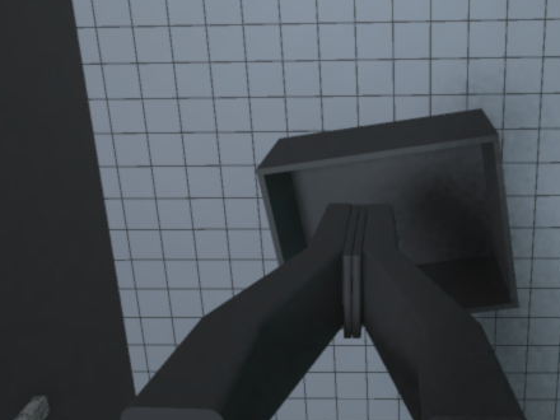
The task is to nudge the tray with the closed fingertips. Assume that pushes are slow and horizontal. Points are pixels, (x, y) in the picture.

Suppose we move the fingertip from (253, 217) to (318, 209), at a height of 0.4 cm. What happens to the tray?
It slides along with almost no turn.
